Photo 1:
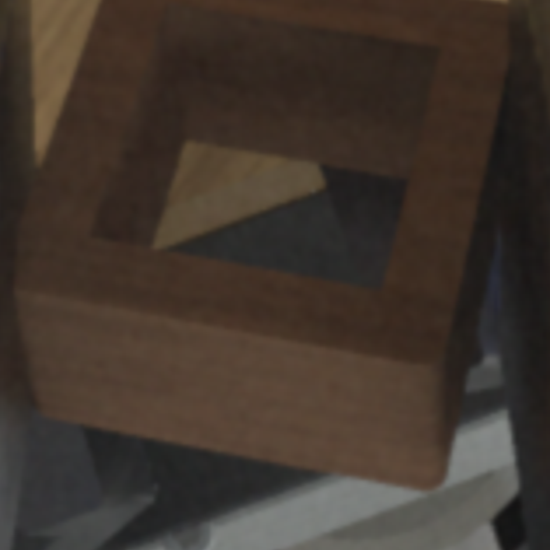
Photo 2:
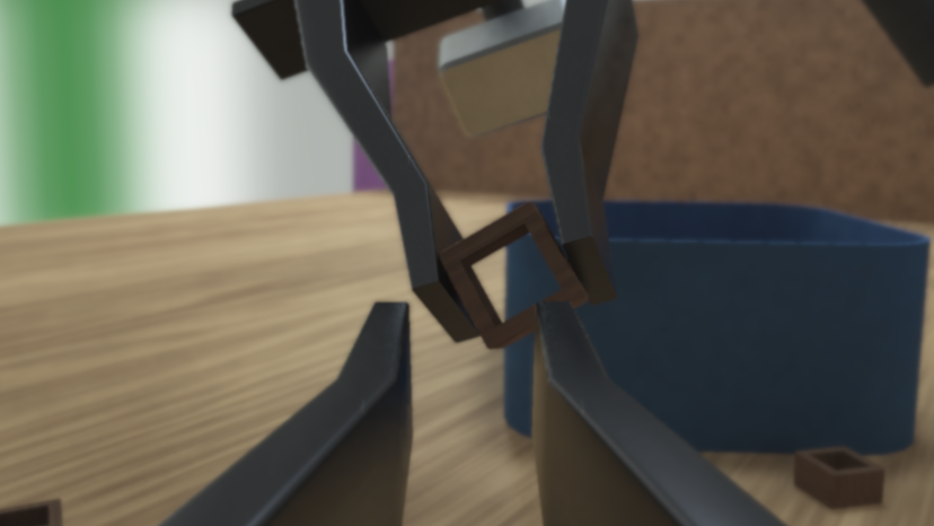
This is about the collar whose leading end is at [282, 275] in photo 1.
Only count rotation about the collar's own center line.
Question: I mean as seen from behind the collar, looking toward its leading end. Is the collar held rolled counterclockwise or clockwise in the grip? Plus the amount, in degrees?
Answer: clockwise, 14 degrees
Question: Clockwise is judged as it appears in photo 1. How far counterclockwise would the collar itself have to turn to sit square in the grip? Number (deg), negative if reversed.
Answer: 14
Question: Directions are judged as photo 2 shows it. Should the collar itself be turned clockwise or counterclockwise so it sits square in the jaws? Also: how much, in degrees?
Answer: clockwise, 14 degrees
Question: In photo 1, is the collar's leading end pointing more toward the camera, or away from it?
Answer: away
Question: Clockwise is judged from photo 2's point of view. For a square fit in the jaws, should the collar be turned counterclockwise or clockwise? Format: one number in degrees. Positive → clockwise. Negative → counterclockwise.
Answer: 14
